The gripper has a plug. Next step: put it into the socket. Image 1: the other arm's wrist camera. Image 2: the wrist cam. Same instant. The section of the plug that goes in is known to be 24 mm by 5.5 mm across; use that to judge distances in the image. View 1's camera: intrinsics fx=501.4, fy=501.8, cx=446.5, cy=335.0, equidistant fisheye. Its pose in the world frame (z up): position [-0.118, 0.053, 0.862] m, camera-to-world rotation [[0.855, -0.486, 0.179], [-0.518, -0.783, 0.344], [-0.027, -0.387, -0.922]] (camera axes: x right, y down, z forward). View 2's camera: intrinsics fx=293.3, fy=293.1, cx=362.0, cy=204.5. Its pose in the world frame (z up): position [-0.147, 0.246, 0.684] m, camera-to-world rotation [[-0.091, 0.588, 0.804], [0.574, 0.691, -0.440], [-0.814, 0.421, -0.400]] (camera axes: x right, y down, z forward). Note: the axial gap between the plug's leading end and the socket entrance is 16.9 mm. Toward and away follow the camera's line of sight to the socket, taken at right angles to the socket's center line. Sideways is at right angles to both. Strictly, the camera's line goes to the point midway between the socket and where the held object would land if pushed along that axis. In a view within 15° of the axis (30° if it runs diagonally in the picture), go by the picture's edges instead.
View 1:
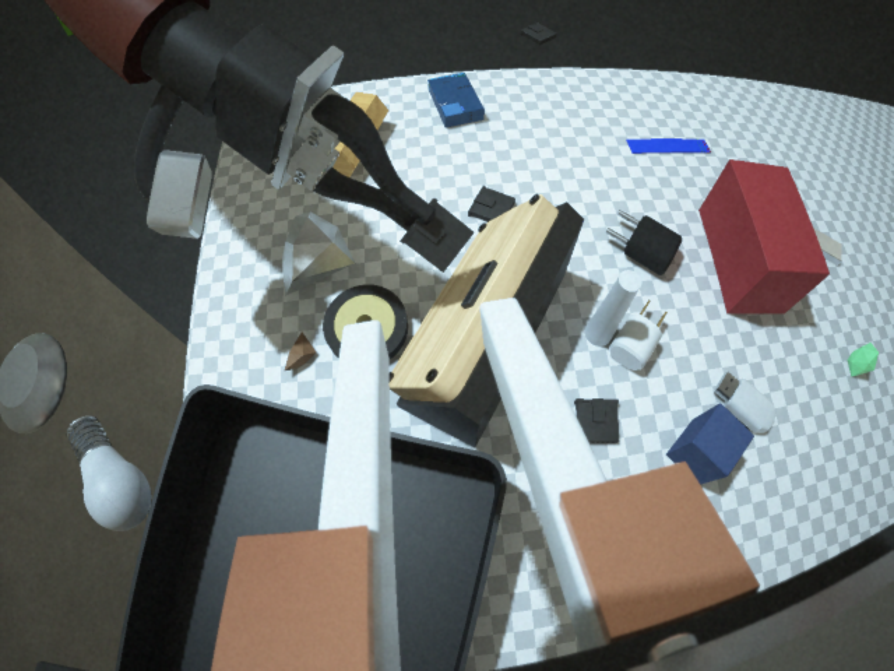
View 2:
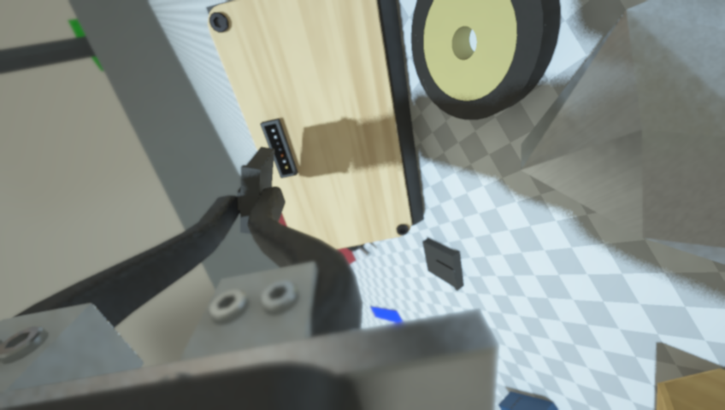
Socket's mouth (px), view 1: (477, 282)
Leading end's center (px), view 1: (458, 252)
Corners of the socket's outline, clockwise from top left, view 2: (263, 125), (276, 123), (293, 173), (282, 175)
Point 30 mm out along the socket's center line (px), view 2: (260, 176)

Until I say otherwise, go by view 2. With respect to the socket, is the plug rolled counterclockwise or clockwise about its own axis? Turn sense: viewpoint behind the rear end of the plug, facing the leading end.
Clockwise

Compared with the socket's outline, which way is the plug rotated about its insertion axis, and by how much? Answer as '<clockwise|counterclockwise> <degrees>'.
clockwise 24
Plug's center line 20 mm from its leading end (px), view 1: (424, 225)
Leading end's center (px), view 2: (266, 174)

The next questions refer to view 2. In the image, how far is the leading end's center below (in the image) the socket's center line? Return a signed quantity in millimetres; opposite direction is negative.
+4.8

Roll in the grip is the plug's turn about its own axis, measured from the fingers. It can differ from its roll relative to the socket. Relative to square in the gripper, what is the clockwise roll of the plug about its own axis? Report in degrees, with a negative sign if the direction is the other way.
+22
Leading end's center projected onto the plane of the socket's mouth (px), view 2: (275, 160)
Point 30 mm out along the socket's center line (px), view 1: (429, 243)

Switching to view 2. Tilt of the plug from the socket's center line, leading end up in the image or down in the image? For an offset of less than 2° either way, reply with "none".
none
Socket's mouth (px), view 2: (279, 150)
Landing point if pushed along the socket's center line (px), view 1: (484, 274)
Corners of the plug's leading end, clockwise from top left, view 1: (472, 232), (475, 232), (443, 272), (441, 271)
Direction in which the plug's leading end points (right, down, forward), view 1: [0.77, 0.57, 0.28]
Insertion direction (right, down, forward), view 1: [0.76, 0.57, 0.32]
